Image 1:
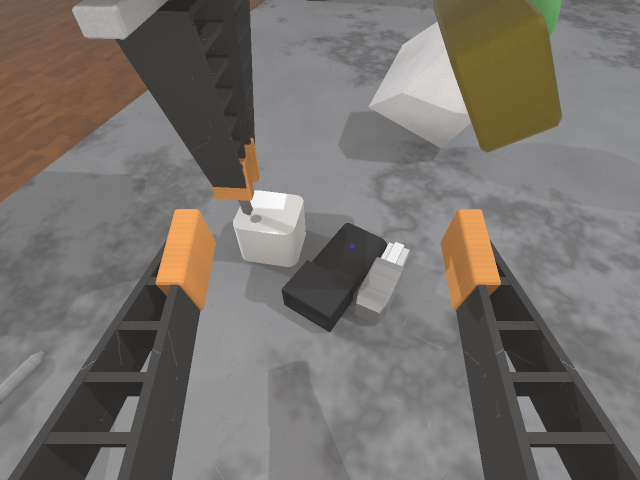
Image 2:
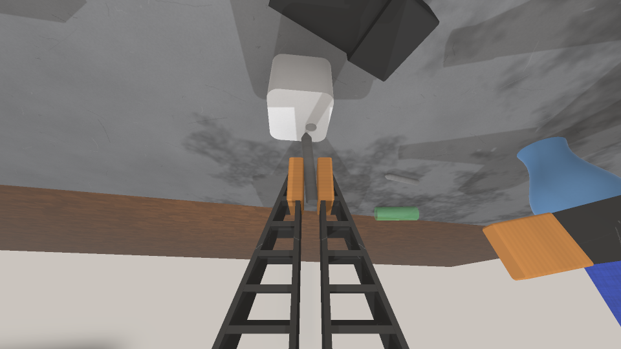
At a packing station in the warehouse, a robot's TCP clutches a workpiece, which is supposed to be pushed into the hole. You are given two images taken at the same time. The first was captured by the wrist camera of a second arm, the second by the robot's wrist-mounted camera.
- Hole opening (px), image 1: x=255, y=218
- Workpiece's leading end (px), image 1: x=249, y=214
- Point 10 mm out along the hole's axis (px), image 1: x=252, y=204
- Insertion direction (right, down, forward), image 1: [0.00, 0.66, 0.75]
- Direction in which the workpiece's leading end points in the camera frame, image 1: [0.08, 0.59, 0.80]
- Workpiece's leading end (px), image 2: x=305, y=133
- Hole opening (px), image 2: x=311, y=127
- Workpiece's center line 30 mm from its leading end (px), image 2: x=310, y=185
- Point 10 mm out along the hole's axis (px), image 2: x=311, y=142
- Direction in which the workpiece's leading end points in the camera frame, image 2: [-0.08, -0.89, 0.45]
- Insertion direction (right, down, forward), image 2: [0.00, -0.85, 0.52]
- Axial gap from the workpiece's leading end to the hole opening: 0.2 mm
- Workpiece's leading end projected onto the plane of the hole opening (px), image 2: x=305, y=133
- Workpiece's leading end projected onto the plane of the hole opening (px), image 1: x=249, y=214

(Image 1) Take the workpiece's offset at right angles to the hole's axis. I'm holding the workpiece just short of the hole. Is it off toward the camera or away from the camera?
It's off away from the camera.

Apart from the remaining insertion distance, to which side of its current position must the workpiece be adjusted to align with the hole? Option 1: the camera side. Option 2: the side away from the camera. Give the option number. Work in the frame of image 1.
1

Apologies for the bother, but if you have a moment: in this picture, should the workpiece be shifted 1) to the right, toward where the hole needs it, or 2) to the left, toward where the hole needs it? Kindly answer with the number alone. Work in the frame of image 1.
1
